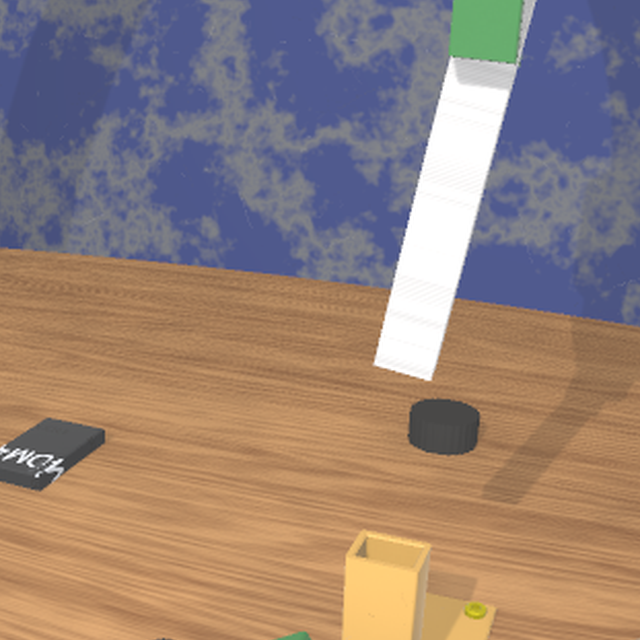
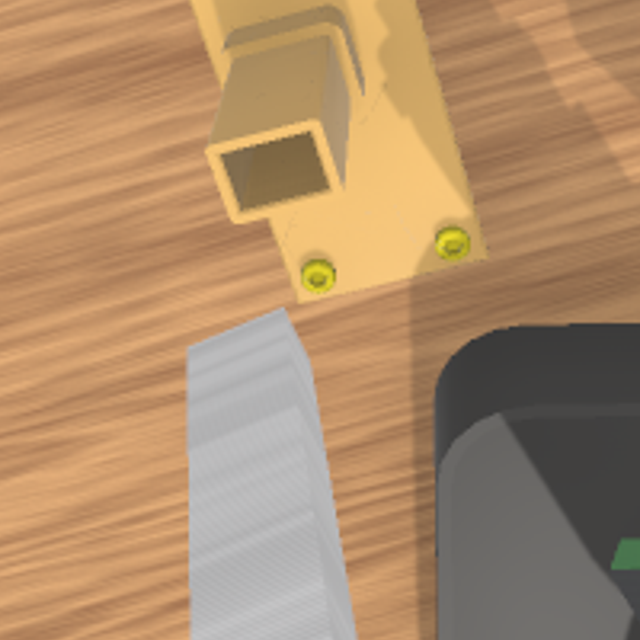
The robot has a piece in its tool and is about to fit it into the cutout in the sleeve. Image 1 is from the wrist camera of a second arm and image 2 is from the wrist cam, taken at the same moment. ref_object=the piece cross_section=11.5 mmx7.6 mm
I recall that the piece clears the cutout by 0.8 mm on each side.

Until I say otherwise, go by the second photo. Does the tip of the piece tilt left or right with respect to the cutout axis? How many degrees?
8° left
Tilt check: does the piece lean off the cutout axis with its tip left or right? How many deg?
8° left
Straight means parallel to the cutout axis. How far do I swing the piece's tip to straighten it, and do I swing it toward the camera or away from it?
4°, toward the camera
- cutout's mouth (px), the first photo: (389, 550)
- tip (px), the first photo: (405, 366)
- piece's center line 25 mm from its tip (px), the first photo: (435, 247)
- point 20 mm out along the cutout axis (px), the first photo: (395, 470)
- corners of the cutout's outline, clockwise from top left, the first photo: (367, 534), (422, 546), (412, 567), (354, 554)
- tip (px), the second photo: (249, 354)
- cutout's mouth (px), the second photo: (275, 172)
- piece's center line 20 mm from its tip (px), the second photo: (258, 460)
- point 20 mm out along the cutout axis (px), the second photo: (262, 243)
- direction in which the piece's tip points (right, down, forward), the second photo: [-0.14, -0.37, 0.92]
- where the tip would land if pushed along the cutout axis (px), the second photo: (279, 178)
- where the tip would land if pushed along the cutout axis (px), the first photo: (389, 553)
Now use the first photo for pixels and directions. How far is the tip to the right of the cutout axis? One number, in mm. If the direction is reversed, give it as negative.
0.1
